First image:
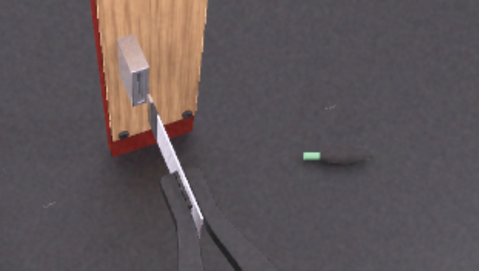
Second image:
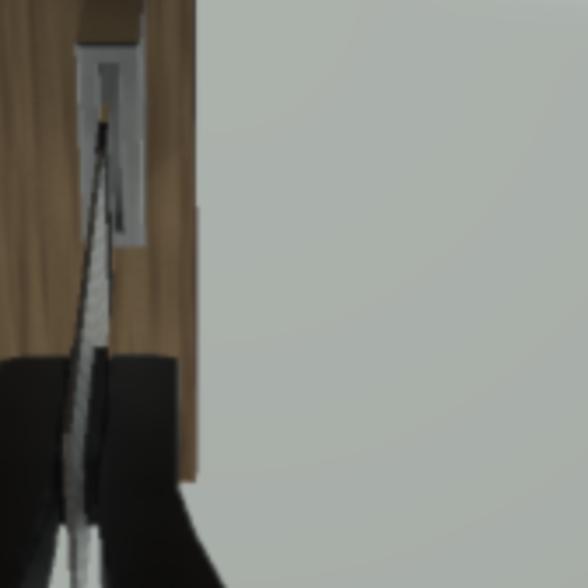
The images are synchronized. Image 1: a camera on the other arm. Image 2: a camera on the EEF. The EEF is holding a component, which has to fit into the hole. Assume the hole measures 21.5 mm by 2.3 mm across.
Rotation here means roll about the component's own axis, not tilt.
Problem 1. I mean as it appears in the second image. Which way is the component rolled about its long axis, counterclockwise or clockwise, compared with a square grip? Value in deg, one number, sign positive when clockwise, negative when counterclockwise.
0.0
